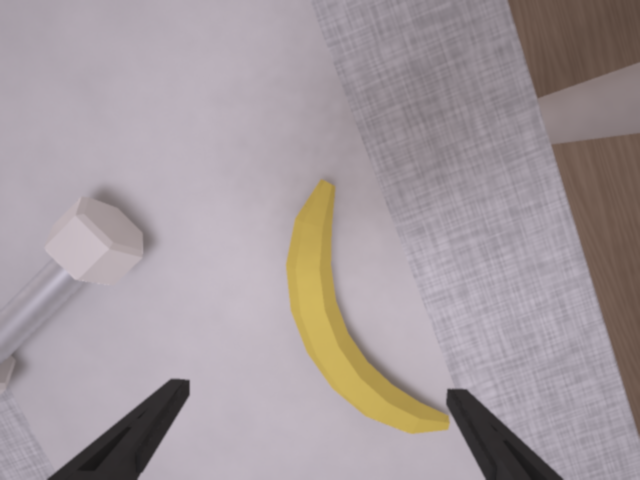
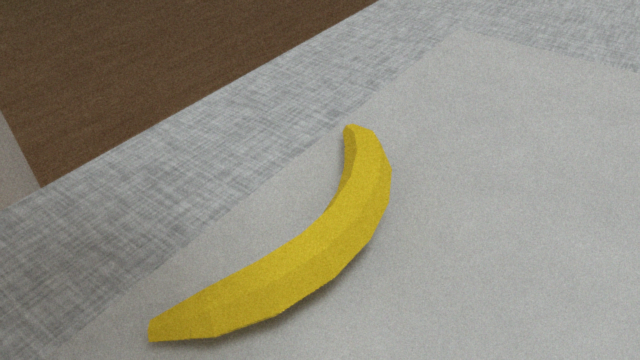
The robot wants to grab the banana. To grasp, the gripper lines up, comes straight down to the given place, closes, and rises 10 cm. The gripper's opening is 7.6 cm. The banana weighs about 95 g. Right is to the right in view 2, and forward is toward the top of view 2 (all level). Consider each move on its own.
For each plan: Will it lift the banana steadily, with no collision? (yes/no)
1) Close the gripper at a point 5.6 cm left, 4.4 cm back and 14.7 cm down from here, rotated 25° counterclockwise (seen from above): no
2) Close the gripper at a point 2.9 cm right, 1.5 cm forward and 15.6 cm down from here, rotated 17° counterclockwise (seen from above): yes
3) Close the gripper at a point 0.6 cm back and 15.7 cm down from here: yes
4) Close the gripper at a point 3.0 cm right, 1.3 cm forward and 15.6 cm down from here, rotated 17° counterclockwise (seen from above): yes
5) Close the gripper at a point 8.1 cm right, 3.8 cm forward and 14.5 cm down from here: no
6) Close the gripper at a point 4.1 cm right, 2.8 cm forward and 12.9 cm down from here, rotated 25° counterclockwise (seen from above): no
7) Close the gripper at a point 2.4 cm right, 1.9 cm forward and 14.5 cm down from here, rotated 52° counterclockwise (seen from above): no
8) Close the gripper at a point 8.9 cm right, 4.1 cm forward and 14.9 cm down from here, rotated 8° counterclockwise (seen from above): no
